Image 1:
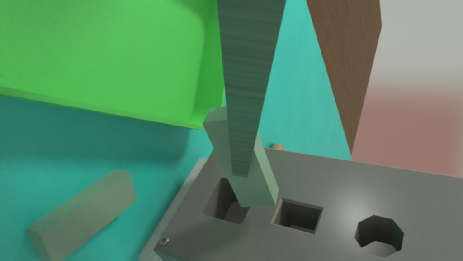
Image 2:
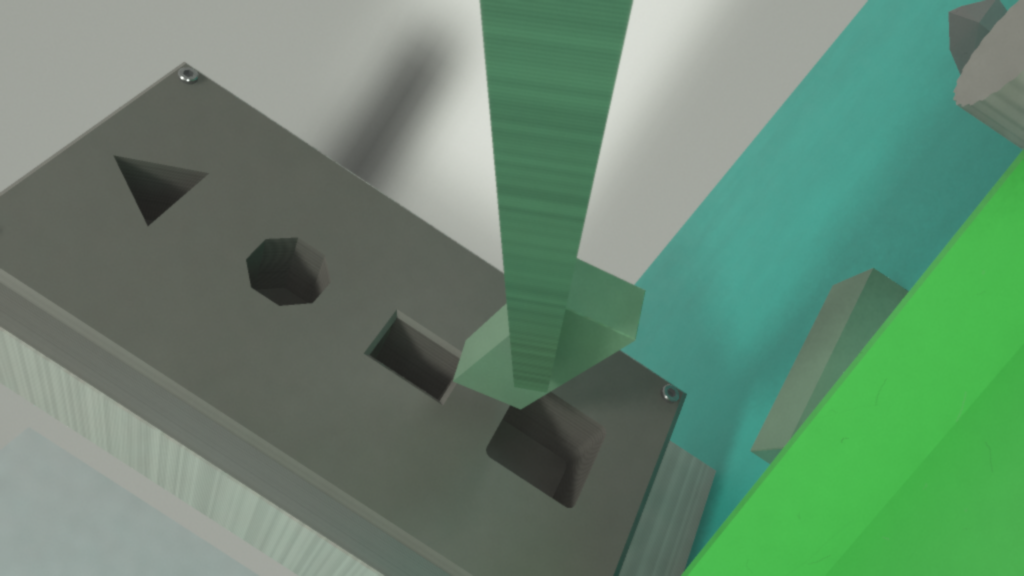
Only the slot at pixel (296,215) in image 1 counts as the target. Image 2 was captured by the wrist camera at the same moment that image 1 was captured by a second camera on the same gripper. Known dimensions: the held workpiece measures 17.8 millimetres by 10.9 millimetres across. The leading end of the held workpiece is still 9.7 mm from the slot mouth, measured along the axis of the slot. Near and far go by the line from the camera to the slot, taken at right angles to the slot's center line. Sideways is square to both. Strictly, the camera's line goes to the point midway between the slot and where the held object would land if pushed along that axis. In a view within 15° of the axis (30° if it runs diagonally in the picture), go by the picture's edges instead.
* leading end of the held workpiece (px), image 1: [260, 198]
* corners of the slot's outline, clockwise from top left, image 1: [282, 200], [320, 208], [312, 232], [273, 222]
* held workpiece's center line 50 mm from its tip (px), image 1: [226, 117]
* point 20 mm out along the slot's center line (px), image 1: [289, 191]
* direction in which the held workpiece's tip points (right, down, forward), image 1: [0.33, 0.78, 0.53]
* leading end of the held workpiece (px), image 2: [492, 375]
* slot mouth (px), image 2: [419, 356]
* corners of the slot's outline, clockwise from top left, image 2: [398, 314], [466, 359], [441, 399], [370, 352]
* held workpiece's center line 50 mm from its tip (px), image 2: [593, 300]
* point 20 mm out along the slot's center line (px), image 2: [443, 316]
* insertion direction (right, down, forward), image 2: [-0.36, 0.52, 0.78]
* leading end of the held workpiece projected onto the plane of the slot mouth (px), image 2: [479, 392]
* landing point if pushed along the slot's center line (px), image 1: [264, 209]
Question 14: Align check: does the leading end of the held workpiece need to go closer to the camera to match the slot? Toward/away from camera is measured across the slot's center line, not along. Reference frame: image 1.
yes
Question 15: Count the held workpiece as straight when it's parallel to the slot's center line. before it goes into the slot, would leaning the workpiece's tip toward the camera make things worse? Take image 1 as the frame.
yes
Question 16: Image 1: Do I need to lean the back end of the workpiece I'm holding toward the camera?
Yes.
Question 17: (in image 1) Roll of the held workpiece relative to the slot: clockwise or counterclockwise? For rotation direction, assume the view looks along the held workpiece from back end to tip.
counterclockwise
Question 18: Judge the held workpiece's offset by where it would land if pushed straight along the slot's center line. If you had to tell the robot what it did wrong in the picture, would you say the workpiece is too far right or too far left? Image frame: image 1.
I'd say it's too far left.
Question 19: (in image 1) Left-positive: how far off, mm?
14.0 mm
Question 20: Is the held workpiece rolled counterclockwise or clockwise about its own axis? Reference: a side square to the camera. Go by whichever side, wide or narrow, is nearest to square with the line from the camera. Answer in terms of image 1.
clockwise
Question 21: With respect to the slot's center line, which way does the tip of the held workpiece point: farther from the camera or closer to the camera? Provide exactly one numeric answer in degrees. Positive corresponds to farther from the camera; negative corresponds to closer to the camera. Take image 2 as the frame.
7
